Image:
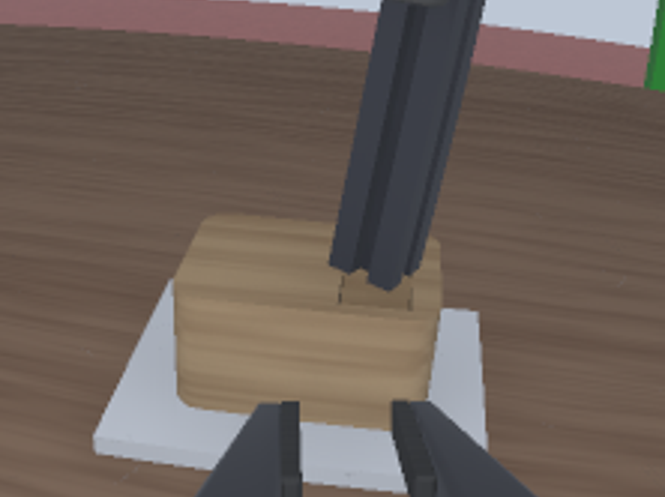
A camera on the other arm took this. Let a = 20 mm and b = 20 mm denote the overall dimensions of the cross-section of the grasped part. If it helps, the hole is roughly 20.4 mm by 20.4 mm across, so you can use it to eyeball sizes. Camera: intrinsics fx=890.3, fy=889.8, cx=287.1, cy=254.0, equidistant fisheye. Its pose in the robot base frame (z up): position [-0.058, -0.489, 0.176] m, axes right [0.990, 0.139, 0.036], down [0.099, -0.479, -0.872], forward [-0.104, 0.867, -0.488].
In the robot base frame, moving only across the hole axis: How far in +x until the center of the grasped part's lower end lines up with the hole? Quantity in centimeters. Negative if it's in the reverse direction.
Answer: +0.11
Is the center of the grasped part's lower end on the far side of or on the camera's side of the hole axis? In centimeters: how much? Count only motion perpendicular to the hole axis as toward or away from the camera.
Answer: far side, 0.60 cm
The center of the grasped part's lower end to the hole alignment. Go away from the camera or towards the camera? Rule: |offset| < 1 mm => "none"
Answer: towards
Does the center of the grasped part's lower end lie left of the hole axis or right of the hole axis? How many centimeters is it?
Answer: left, 0.11 cm
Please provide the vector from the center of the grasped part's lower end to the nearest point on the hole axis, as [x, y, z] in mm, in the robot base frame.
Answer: [1.1, -6.0, 0.0]
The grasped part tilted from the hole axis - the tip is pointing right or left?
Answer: left
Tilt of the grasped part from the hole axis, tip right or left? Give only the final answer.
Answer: left
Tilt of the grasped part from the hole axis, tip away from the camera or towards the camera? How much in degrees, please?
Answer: towards, 2 degrees
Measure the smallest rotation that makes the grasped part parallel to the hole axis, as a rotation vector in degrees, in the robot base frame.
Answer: [2, -7, 0]
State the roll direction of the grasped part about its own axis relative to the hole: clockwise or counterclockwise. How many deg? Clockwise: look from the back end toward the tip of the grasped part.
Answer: clockwise, 25 degrees
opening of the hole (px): [376, 288]
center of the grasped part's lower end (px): [374, 266]
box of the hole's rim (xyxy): [337, 266, 412, 310]
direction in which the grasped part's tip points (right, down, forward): [-0.16, 0.87, 0.47]
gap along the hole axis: 0.36 cm
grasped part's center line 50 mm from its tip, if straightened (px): [389, 101]
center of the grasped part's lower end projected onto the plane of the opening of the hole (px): [373, 277]
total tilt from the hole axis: 7 degrees
